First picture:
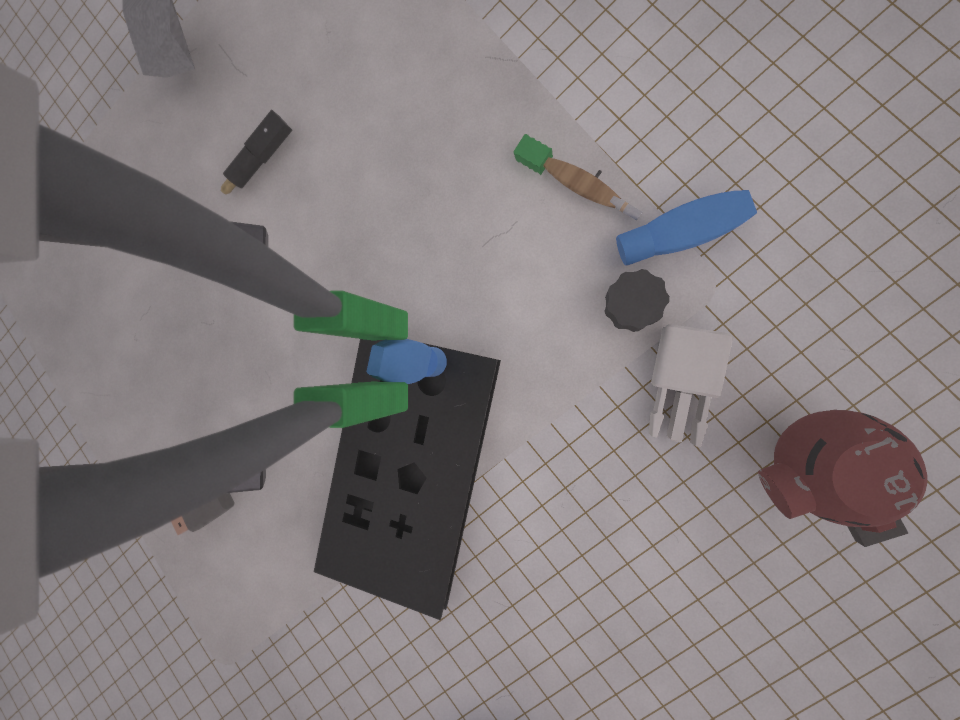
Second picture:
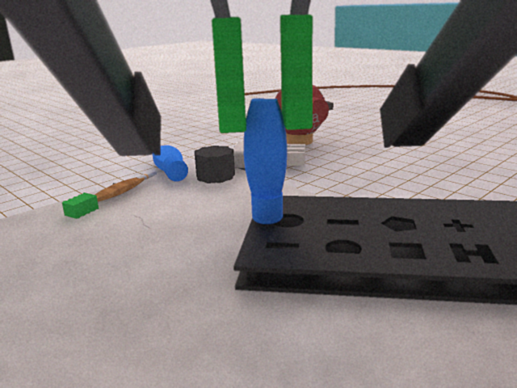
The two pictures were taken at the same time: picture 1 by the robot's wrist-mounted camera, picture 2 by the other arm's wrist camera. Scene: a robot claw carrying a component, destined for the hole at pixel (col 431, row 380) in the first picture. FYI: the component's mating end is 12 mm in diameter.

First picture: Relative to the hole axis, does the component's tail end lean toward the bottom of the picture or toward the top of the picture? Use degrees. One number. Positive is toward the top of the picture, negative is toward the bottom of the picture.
0.0
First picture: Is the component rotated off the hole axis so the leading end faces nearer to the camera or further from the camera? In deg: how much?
Nearer, 2.3°
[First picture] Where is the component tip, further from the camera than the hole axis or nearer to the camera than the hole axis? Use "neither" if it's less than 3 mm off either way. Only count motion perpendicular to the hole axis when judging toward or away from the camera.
neither
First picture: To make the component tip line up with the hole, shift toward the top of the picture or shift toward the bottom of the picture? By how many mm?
Down, 7.8 mm
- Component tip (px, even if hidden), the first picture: [433, 361]
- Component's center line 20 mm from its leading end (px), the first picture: [412, 361]
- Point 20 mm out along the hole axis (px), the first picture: [412, 382]
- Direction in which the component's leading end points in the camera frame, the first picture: [0.27, 0.00, 0.96]
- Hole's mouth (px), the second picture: [287, 220]
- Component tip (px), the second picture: [267, 217]
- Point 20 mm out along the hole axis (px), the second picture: [287, 171]
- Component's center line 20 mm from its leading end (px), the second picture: [266, 169]
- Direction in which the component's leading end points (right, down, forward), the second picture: [0.03, 0.91, 0.41]
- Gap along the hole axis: 1.4 mm
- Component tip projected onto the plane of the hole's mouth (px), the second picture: [267, 220]
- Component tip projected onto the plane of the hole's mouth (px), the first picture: [434, 361]
